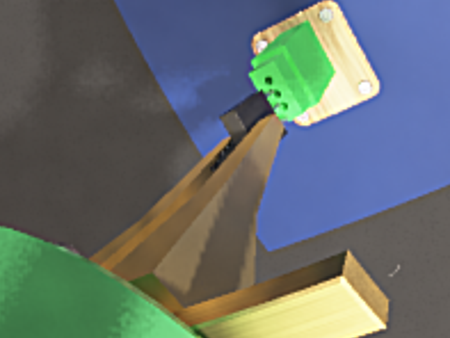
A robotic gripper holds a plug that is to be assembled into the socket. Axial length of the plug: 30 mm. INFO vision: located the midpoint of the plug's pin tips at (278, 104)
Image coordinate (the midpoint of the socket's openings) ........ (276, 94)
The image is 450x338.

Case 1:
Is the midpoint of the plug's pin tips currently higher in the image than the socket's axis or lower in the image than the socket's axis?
Lower

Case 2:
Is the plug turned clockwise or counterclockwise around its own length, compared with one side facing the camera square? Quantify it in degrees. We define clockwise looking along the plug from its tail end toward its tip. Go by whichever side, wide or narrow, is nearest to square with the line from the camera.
Clockwise, 12°

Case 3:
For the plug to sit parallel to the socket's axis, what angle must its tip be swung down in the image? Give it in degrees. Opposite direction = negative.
-4

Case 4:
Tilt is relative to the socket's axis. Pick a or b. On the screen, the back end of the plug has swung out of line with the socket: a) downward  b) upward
b
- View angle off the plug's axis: 30°
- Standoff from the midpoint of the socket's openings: 3.1 mm
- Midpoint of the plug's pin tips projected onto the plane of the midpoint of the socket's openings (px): (281, 101)
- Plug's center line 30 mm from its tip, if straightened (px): (251, 144)
